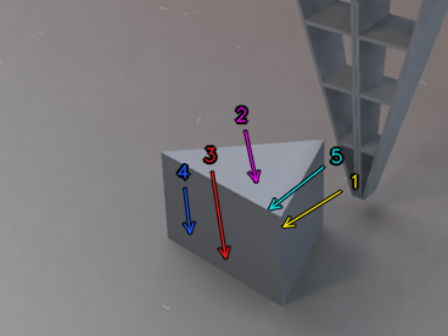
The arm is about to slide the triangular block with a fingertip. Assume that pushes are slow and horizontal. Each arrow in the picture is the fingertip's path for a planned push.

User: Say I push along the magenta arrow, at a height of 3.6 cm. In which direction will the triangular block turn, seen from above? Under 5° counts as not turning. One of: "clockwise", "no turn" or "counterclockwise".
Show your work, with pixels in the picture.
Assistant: The push goes from [245, 131] to [256, 181].
In the picture, it goes mostly down.
The center of mass is at [256, 212]. Projected to the push's height, it's at [255, 181].
The push's line passes through the center of mass.
Pushing down, through the center of mass, slides it with almost no turn.
Answer: no turn
